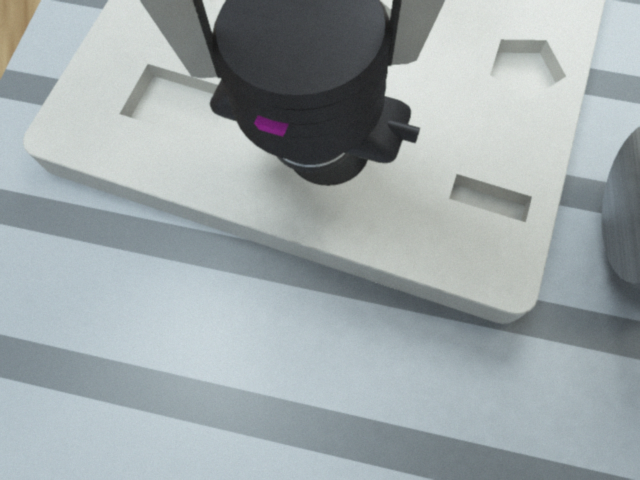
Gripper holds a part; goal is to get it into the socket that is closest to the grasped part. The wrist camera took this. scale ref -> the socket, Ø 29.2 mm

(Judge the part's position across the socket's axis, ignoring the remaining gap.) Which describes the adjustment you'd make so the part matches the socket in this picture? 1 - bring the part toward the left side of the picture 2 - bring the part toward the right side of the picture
2

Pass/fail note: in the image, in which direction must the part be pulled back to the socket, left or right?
Right

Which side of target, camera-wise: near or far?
Near.
